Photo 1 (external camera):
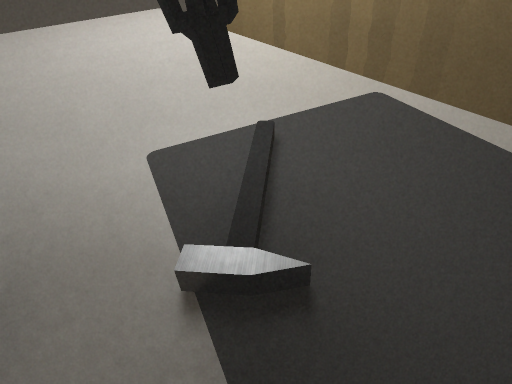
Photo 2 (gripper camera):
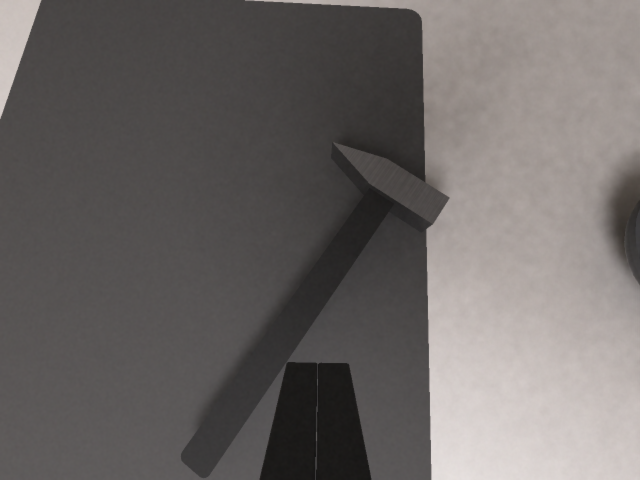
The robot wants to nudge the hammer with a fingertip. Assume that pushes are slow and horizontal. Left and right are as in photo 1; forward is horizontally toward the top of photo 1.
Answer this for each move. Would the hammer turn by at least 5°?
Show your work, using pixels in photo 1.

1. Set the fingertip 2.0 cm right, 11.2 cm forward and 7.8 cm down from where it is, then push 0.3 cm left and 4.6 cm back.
Center of mass: (236, 254)
Path: (255, 112) to (253, 131)
The line of the push goes through the center of mass.
That leaves almost no lever to turn it.
Answer: No
